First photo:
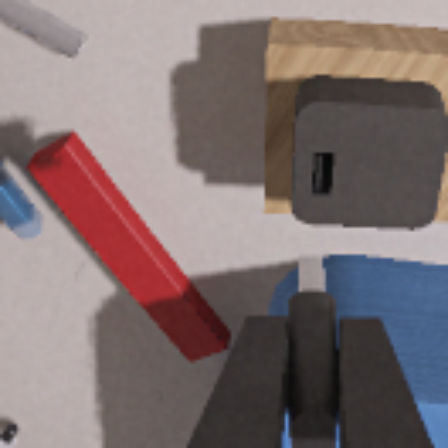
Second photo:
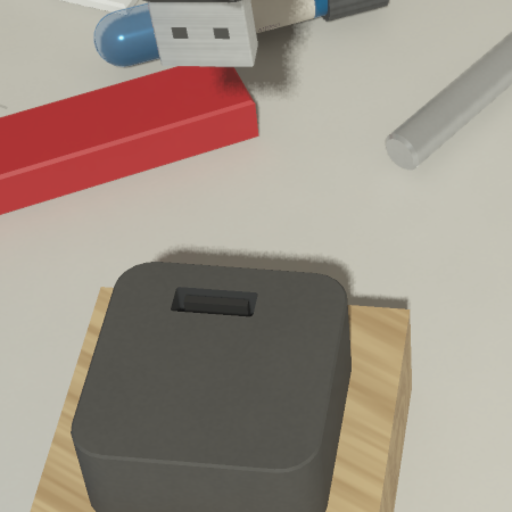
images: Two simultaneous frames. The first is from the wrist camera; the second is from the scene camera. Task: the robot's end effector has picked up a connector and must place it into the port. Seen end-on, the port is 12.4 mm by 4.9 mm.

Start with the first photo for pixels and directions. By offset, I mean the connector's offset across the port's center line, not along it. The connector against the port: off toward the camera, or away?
toward the camera
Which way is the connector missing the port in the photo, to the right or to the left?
It's missing it to the left.
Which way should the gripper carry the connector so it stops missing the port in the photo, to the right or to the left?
It should carry it to the right.
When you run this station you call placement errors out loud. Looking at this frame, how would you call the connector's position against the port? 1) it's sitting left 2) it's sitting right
1
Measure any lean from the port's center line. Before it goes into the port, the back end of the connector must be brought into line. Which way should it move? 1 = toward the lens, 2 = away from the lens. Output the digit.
1
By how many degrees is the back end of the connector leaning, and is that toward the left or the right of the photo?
2°, toward the right.
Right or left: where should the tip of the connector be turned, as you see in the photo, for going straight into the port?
right
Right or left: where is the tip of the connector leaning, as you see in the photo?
left
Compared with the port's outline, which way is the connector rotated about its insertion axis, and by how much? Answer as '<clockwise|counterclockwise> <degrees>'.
counterclockwise 2
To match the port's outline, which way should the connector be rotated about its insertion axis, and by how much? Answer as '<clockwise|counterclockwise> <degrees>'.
clockwise 2
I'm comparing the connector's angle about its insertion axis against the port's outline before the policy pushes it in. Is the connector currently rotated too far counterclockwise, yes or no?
Yes.
